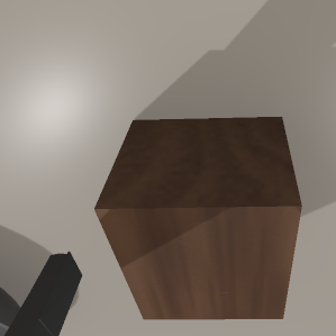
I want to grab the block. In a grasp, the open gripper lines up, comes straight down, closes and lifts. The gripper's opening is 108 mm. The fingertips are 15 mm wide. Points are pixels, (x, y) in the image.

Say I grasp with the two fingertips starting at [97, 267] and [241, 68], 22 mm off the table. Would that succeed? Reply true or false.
false
